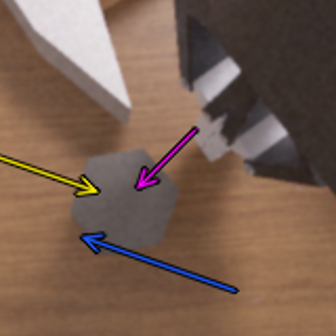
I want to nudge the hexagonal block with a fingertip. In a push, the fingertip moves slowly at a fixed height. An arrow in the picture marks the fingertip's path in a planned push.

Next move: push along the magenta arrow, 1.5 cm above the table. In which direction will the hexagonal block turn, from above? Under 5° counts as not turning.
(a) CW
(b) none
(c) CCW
b
